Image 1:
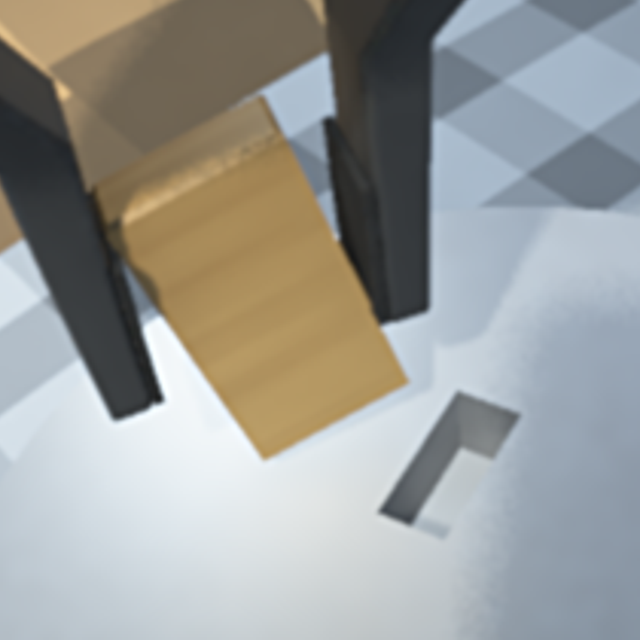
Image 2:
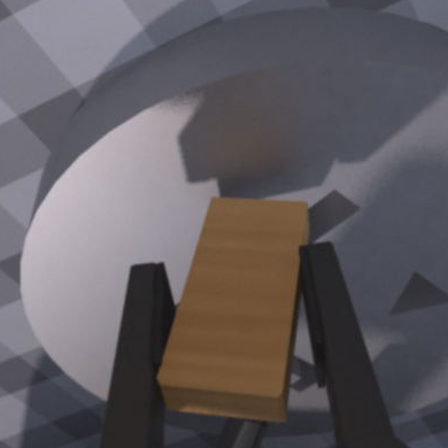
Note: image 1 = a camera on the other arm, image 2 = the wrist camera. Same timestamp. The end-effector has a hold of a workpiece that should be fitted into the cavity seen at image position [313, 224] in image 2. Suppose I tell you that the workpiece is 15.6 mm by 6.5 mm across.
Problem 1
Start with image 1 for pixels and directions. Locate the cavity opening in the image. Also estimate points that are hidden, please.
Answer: (450, 462)
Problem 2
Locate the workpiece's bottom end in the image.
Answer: (327, 402)
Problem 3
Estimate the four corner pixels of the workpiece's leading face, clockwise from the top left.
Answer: (252, 419), (385, 347), (405, 385), (268, 459)
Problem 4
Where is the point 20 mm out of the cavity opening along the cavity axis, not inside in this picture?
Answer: (440, 317)
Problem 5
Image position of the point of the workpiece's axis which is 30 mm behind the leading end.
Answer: (199, 187)
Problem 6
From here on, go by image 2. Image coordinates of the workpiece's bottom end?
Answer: (260, 211)
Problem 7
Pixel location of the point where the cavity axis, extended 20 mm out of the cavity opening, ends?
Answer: (333, 322)
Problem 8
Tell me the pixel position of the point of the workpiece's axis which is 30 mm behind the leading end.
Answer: (226, 378)
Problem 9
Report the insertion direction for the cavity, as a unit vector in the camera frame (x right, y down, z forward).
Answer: [-0.07, -0.59, 0.81]
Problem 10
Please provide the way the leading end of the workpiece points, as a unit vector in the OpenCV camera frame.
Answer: [0.17, -0.57, 0.81]
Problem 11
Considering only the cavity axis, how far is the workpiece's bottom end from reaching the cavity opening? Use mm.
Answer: 4 mm
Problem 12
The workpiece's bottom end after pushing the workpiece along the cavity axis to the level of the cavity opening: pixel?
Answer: (258, 195)
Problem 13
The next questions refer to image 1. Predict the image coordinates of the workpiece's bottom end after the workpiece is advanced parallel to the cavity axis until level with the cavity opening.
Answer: (332, 427)
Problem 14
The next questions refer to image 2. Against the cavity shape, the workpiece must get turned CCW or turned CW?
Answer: CCW
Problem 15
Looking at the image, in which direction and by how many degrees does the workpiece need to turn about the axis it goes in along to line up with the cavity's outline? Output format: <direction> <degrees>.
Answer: counterclockwise 39.8
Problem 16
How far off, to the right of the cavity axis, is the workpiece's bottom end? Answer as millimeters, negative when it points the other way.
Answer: -8
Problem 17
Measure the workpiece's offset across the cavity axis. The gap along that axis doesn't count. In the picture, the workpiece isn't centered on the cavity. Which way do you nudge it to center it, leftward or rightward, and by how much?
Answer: Rightward, 8 mm
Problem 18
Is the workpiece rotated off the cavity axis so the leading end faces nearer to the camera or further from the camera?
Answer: further
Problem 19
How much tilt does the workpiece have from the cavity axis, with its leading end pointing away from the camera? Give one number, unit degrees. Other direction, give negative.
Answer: 3.2
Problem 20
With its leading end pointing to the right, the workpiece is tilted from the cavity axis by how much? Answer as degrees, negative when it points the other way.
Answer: 13.6
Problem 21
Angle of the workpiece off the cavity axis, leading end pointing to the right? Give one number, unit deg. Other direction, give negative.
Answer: 13.6
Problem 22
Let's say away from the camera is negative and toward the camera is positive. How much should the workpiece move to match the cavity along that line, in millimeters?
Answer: -9 mm
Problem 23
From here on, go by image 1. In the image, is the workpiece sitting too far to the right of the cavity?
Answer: No
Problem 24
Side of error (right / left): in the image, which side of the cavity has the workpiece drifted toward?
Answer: Left
